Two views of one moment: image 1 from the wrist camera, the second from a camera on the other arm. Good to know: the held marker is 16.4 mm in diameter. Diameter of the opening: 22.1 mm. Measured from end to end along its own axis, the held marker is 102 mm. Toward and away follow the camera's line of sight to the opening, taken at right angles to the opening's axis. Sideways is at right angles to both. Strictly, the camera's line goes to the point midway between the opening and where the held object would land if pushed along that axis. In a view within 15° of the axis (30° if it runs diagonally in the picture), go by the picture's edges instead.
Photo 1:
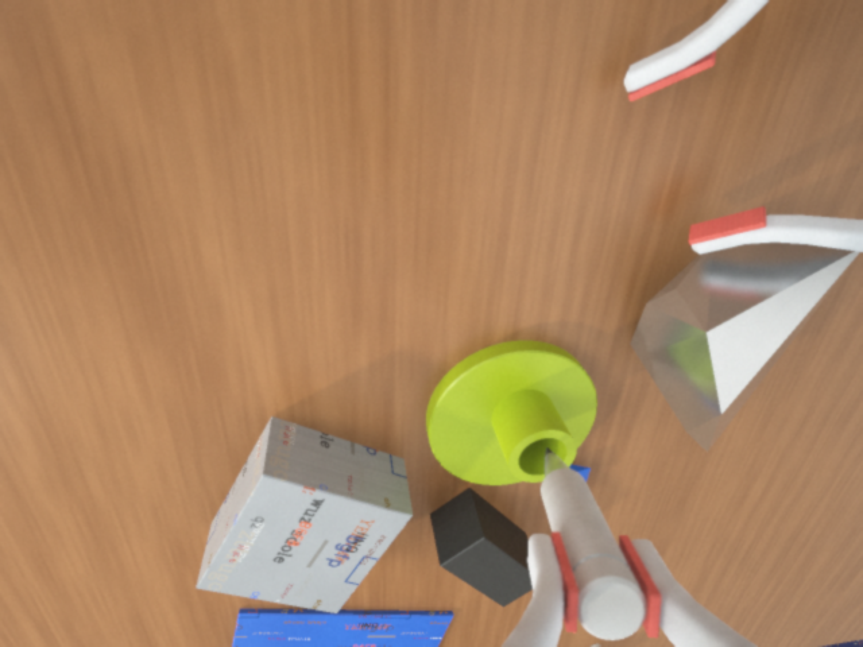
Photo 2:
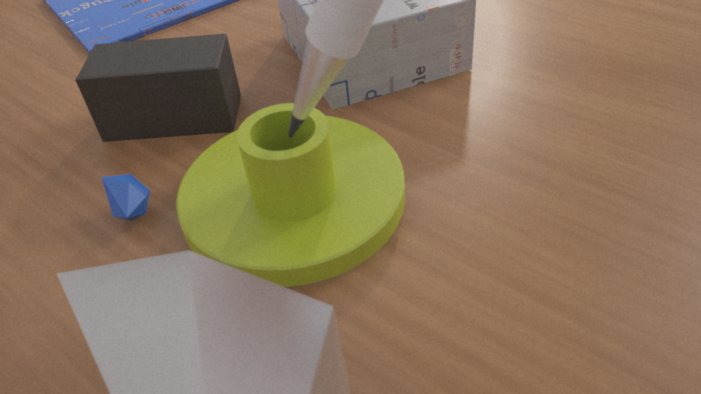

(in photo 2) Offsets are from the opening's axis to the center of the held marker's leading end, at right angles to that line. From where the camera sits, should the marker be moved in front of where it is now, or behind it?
behind
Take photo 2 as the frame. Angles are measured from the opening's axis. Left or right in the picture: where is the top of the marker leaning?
Right
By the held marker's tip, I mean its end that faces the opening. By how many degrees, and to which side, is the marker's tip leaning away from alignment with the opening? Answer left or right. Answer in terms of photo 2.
25.3 degrees, left
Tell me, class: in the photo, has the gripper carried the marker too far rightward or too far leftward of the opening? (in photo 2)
It has carried it too far rightward.
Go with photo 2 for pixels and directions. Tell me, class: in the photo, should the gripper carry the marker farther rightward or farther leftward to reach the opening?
It should carry it farther leftward.
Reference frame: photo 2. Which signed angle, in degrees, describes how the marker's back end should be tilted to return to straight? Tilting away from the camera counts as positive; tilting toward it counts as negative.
+9.0°
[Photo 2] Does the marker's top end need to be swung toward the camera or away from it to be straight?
The top end needs to be swung away from the camera.
